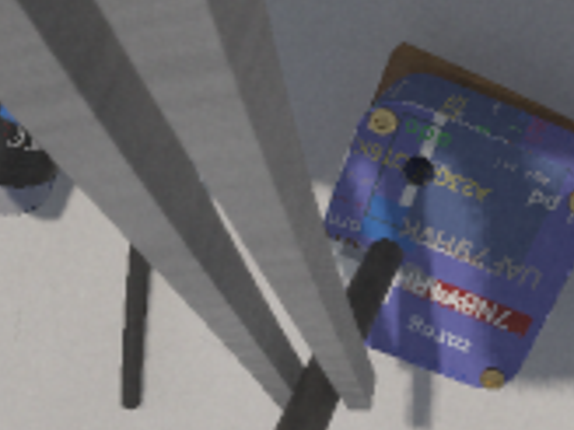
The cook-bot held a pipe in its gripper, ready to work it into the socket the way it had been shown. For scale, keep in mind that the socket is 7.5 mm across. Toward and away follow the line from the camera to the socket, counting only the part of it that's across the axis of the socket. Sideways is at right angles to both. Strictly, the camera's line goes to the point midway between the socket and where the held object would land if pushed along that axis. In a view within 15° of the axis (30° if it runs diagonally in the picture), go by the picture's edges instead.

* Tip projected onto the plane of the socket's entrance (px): (425, 183)
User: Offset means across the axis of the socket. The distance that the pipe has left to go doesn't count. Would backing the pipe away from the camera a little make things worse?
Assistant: Yes
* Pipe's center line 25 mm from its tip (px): (351, 322)
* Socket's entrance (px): (418, 171)
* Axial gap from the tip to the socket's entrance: 36 mm
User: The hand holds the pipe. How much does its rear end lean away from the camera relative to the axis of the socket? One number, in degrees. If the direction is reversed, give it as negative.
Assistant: 0
